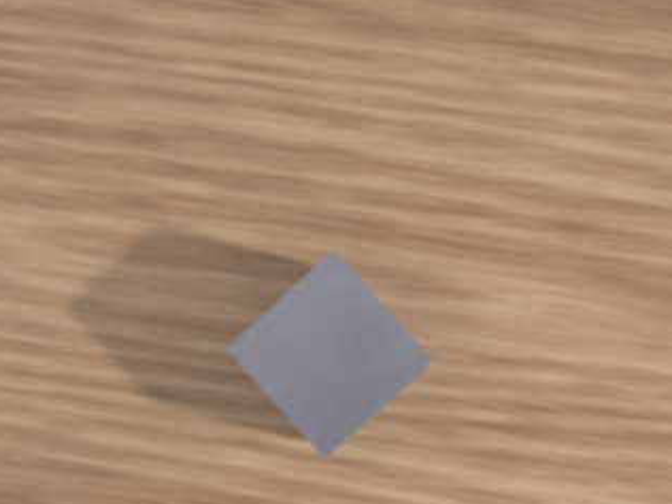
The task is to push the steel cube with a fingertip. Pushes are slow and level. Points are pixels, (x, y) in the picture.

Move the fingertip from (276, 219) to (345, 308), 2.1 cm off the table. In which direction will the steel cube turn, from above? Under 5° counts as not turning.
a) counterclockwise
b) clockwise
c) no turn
b
